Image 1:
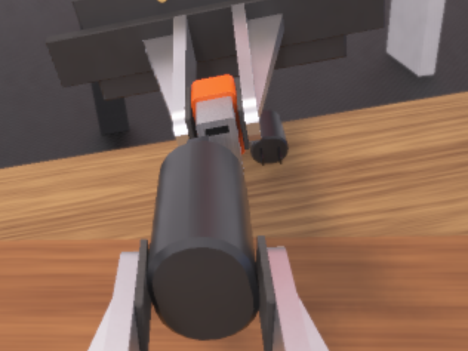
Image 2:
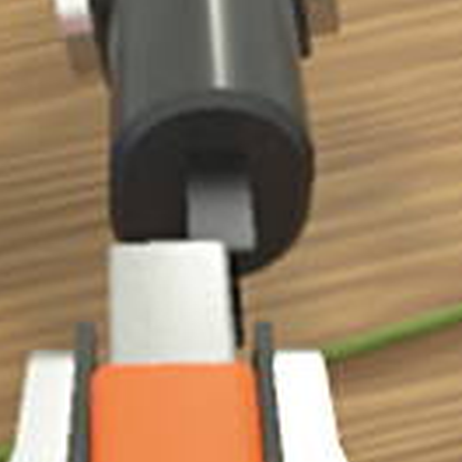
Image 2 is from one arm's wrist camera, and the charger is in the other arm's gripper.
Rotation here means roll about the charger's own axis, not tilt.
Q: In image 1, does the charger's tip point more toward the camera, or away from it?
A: Away
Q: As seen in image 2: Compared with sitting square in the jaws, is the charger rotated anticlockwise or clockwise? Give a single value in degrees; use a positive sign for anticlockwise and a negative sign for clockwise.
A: -12
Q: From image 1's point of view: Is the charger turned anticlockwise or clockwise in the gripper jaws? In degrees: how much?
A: Anticlockwise, 12°
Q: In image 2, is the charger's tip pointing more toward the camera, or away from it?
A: Toward
